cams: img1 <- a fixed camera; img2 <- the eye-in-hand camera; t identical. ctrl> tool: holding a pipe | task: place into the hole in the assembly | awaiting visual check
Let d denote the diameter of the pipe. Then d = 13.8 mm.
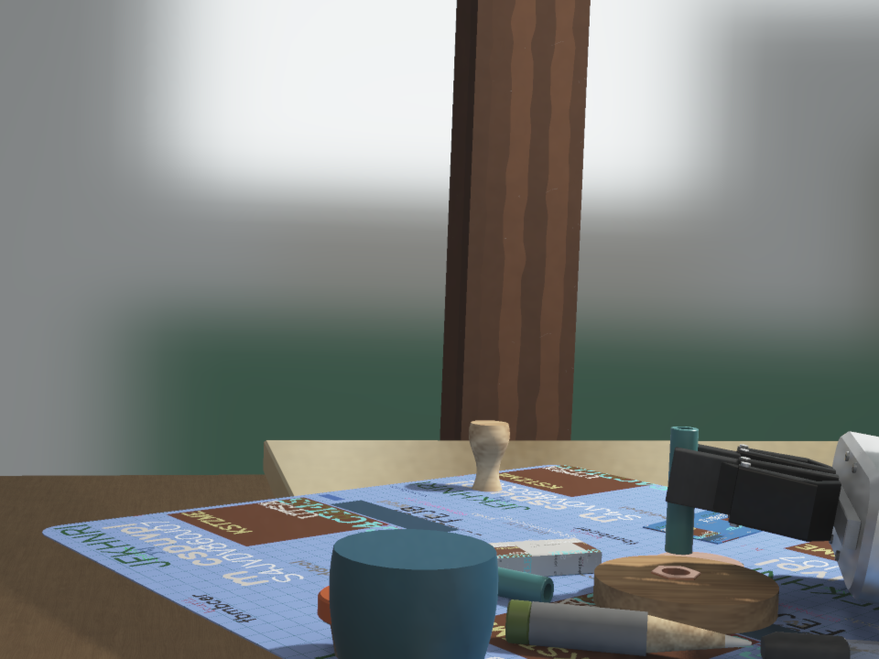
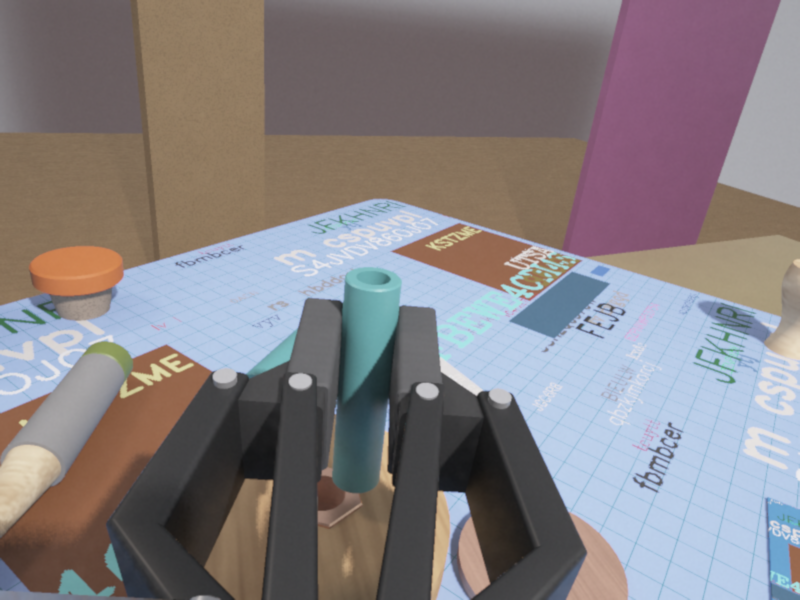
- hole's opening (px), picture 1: [675, 571]
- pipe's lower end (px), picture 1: [678, 551]
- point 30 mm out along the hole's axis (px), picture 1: [678, 511]
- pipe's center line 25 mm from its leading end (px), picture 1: [681, 502]
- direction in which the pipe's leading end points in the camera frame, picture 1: [-0.04, 1.00, 0.06]
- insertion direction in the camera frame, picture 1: [-0.04, 1.00, 0.06]
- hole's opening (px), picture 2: [321, 492]
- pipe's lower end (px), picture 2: [356, 475]
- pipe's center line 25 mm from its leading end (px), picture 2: [362, 405]
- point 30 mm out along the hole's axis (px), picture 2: [326, 410]
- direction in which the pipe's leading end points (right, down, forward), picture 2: [-0.10, 0.89, 0.44]
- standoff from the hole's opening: 7.9 mm
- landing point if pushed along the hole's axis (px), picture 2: [354, 496]
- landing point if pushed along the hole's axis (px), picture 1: [677, 566]

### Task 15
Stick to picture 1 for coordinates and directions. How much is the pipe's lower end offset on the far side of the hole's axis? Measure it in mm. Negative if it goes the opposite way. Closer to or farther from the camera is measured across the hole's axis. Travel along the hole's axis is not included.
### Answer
+9.5

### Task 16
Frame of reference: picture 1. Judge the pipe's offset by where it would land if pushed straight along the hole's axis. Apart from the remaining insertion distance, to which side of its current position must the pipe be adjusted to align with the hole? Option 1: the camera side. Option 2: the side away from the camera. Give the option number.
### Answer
1

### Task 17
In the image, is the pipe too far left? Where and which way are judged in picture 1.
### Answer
No

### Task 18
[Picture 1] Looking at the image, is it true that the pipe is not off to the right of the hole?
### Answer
No
